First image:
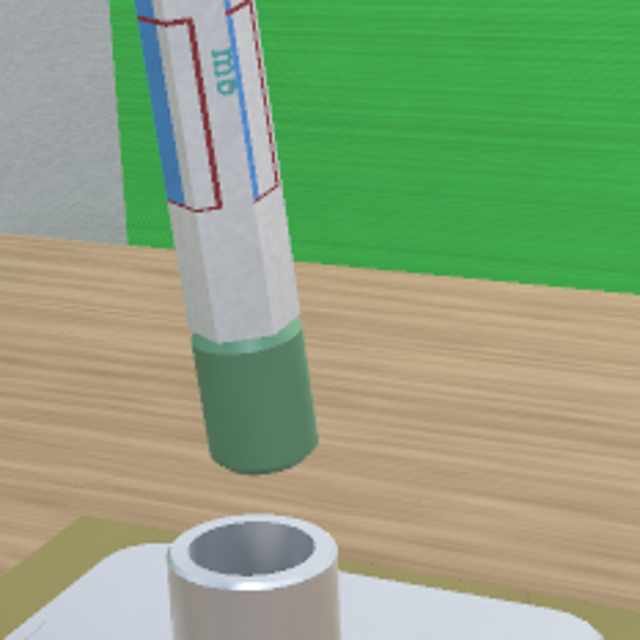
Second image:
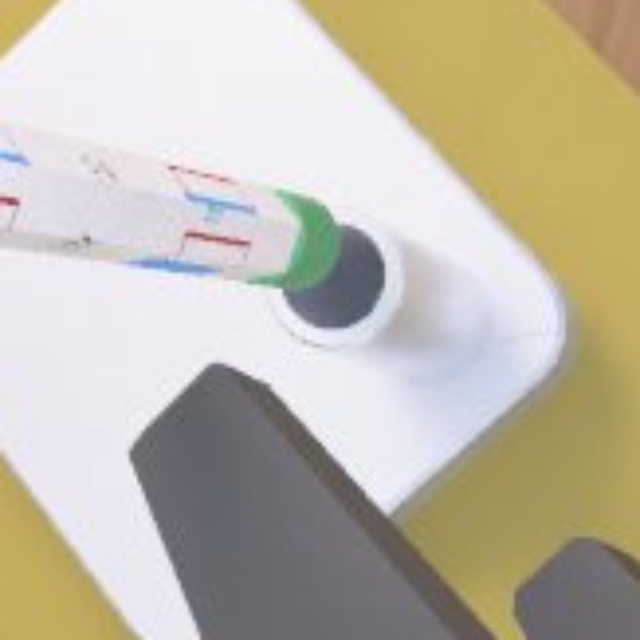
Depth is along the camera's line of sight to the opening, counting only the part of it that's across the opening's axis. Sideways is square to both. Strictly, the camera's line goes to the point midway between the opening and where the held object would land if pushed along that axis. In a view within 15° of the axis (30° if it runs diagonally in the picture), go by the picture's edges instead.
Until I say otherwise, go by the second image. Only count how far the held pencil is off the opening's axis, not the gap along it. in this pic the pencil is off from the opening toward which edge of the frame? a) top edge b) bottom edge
a
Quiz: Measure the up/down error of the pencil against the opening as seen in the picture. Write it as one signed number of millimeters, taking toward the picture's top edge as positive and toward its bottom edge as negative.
+1.6 mm
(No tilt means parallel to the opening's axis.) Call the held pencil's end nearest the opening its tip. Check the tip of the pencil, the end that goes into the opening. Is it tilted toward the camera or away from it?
Away from it
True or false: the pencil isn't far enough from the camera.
False
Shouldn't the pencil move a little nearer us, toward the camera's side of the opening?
Yes
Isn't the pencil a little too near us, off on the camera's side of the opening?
No
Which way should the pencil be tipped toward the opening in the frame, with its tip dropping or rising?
dropping
